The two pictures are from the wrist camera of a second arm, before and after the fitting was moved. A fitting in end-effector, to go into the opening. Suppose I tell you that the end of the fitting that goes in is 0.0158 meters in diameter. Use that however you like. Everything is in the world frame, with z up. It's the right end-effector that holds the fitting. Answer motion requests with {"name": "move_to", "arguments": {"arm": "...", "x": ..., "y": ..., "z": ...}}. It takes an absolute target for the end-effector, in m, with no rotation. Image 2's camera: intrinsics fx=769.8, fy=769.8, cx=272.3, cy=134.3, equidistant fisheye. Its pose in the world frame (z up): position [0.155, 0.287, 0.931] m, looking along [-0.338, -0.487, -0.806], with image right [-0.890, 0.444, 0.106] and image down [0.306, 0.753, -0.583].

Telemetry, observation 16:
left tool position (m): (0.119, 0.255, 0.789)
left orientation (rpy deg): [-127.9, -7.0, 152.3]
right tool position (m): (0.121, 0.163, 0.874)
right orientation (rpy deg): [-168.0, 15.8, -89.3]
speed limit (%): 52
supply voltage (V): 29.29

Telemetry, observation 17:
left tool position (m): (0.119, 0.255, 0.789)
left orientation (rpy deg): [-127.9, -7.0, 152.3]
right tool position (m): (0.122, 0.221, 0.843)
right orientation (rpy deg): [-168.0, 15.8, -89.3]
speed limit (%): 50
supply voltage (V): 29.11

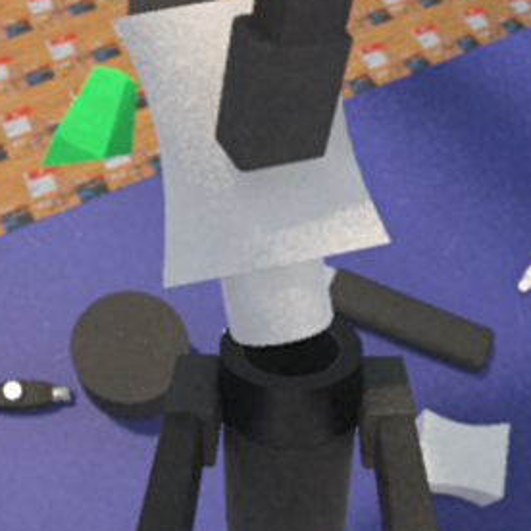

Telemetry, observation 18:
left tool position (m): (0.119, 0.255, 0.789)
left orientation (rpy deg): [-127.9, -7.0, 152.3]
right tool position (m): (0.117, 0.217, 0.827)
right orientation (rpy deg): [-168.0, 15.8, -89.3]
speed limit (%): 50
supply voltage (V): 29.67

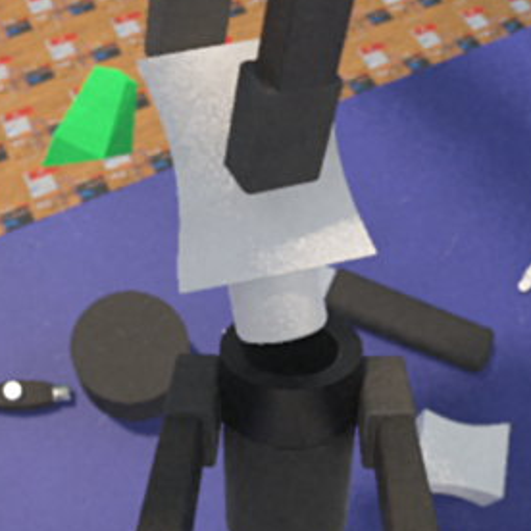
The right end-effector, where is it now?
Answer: (0.117, 0.217, 0.827)

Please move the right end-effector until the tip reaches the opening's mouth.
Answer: {"name": "move_to", "arguments": {"arm": "right", "x": 0.116, "y": 0.219, "z": 0.823}}
